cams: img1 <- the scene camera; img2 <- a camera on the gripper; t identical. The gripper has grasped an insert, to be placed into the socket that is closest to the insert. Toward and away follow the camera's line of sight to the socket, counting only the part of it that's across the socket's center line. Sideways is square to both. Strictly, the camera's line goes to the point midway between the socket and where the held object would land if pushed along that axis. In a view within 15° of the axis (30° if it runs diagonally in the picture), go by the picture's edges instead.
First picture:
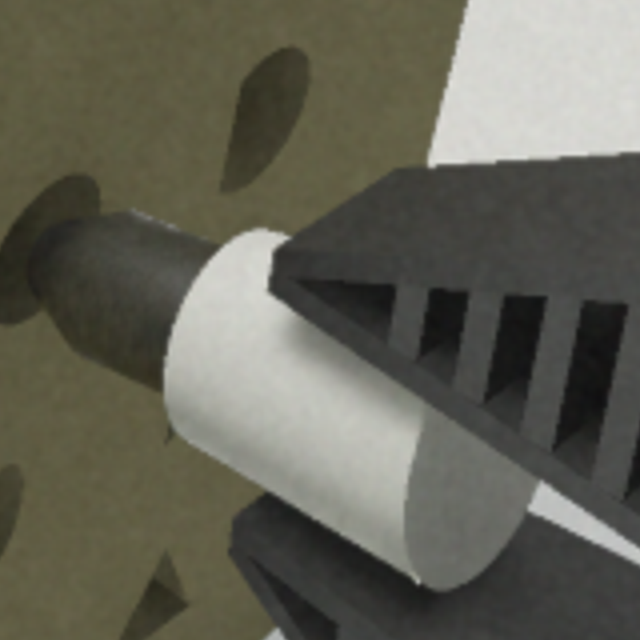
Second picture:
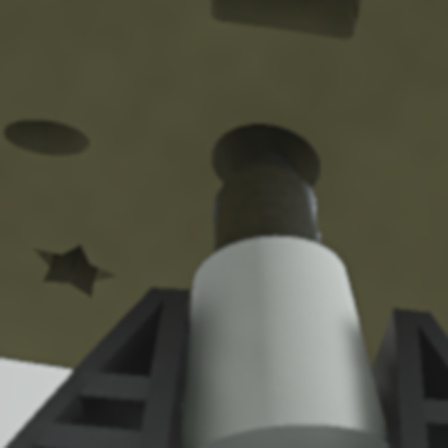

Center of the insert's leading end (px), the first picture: (50, 258)
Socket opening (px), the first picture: (44, 249)
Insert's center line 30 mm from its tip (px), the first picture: (399, 409)
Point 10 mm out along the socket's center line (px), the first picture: (149, 320)
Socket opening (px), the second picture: (265, 164)
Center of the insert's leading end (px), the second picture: (261, 168)
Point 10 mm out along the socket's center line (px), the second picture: (252, 229)
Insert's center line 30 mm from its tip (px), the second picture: (279, 404)
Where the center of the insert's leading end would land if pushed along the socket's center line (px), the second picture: (262, 164)
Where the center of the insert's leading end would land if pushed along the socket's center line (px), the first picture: (44, 253)

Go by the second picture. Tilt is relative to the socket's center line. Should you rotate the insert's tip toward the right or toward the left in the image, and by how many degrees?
Toward the right, 11.5°

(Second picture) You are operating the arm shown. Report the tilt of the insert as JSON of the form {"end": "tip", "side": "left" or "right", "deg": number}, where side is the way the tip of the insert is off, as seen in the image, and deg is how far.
{"end": "tip", "side": "left", "deg": 11.5}

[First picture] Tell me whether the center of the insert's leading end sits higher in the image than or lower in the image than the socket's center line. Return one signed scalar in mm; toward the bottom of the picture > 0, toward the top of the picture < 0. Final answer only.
0.3
